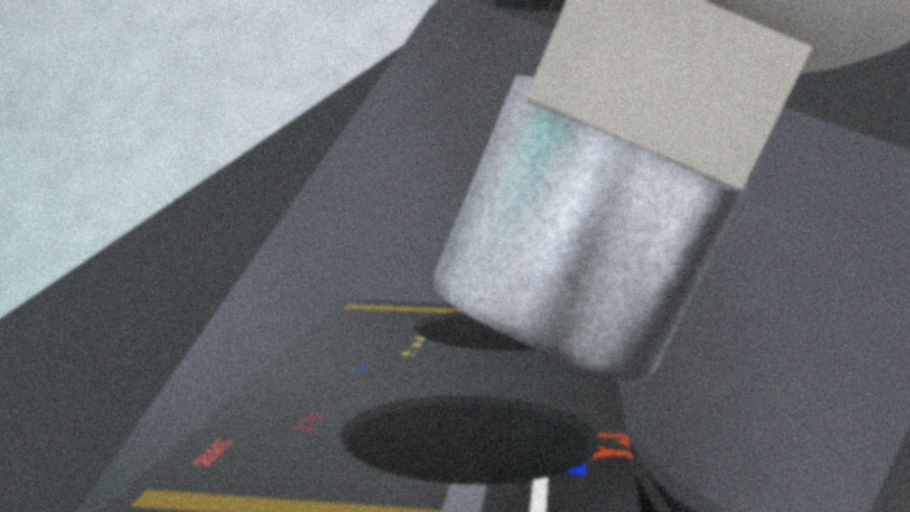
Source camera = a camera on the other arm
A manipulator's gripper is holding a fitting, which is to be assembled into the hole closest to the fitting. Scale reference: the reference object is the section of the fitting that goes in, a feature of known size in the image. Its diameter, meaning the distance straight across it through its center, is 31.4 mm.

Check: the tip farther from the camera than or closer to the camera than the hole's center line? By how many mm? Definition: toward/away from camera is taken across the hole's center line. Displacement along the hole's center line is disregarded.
farther, 6.0 mm
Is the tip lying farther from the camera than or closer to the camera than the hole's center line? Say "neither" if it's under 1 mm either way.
farther
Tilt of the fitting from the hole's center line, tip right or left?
left
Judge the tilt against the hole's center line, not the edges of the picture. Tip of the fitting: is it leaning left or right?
Left.
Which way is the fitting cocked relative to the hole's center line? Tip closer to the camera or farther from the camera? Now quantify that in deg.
closer, 4.7 degrees
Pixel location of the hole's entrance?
(469,434)
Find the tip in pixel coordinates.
(539,331)
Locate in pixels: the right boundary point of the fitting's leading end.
(642,375)
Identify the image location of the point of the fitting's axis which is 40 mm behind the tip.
(676,28)
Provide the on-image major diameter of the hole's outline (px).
243 px
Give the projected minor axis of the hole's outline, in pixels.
84 px
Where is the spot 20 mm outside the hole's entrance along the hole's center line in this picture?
(473,282)
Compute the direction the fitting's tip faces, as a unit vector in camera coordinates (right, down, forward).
[-0.38, 0.89, 0.26]
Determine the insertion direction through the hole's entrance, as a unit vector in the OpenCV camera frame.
[-0.01, 0.94, 0.33]
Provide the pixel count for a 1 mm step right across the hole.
7.6
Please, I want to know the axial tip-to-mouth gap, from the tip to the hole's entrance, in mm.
12.6 mm
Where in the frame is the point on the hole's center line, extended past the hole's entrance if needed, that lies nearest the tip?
(471,340)
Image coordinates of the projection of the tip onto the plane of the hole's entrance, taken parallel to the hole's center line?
(534,421)
